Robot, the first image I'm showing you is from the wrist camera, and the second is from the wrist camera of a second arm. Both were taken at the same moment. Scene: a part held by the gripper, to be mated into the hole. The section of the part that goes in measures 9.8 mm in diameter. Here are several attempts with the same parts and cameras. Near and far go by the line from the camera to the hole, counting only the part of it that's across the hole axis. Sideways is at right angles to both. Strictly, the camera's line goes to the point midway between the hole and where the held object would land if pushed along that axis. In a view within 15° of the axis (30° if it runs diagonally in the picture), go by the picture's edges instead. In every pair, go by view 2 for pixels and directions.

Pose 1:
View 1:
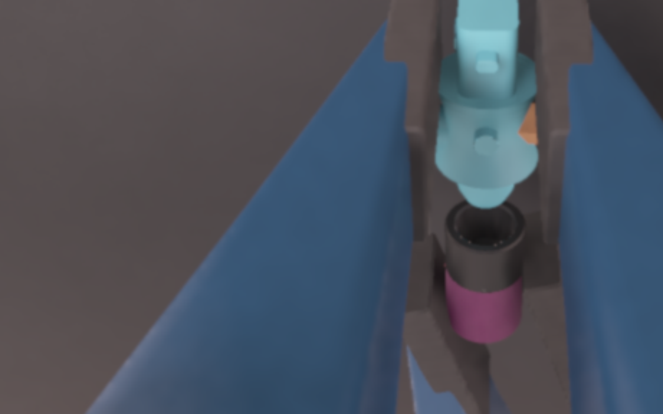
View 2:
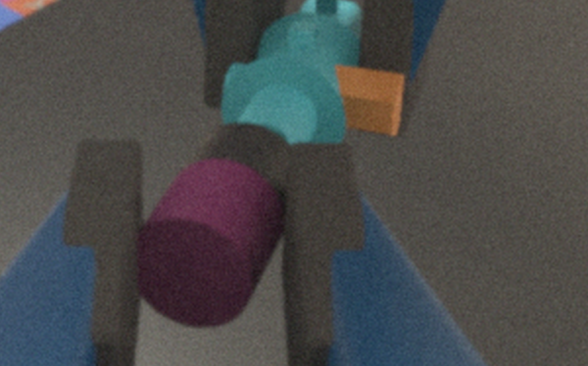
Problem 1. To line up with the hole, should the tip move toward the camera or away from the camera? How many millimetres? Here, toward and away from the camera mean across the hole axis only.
0.0 mm
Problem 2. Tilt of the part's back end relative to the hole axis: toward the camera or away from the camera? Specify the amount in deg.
0°
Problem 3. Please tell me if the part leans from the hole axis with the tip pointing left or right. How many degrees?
0°
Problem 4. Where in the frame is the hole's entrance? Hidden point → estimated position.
(249, 172)

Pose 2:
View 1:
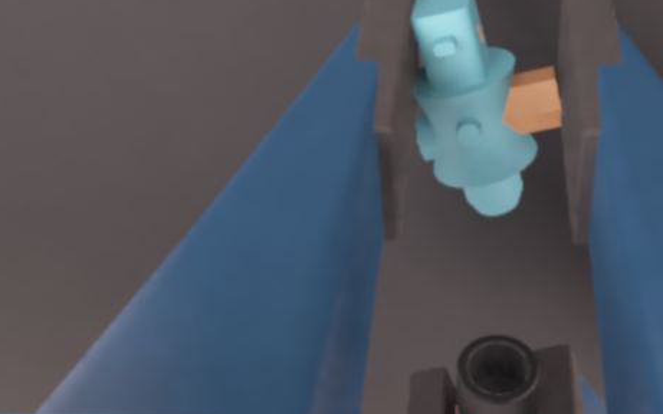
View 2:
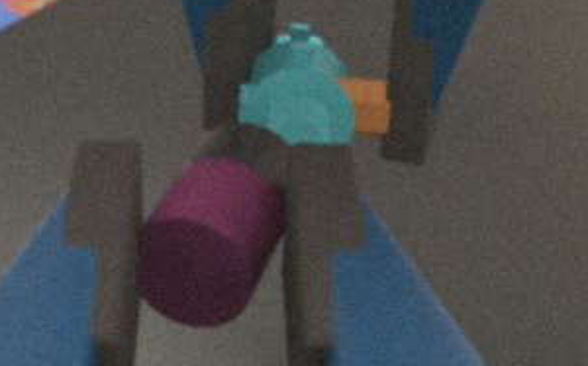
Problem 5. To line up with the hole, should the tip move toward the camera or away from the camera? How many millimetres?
Toward, 10.1 mm
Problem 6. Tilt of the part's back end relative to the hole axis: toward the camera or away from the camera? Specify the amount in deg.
Away, 14°
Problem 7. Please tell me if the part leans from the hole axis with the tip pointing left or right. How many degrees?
Right, 10°
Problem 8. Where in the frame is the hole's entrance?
(249, 172)

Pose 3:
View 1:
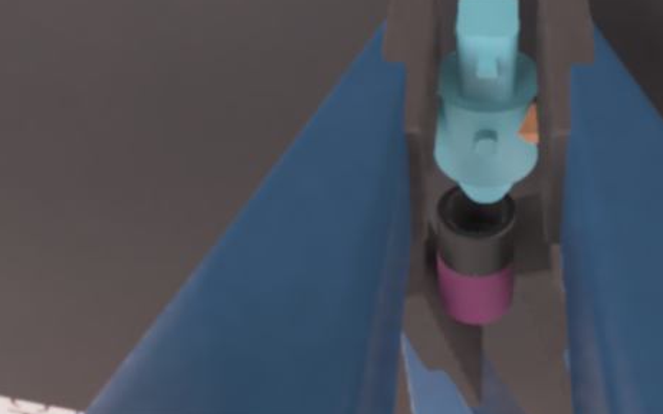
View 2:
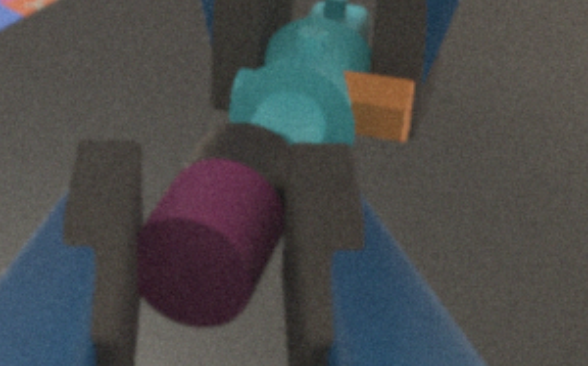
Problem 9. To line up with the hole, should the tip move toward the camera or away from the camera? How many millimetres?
Away, 0.7 mm
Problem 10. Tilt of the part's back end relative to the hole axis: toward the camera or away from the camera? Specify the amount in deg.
0°
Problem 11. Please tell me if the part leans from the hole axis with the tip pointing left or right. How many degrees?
0°
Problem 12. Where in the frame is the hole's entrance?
(249, 172)

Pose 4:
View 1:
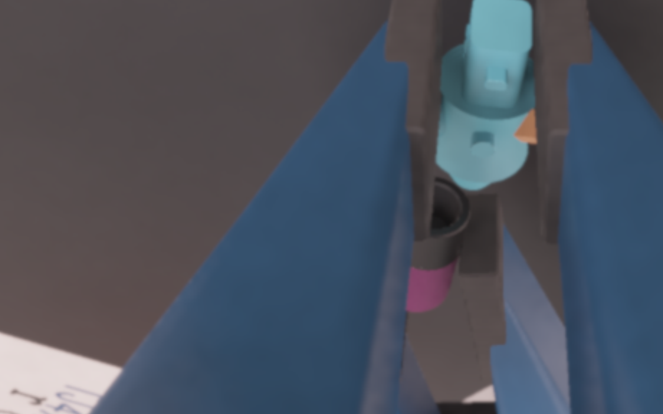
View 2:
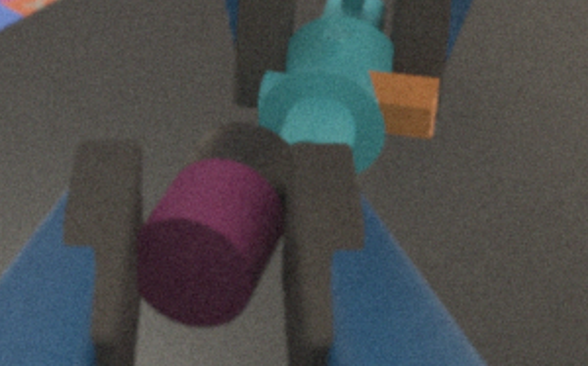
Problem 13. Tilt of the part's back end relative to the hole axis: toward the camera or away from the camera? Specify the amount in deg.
Toward, 3°
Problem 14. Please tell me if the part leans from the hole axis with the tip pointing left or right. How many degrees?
Right, 5°
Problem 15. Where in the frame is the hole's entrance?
(249, 172)
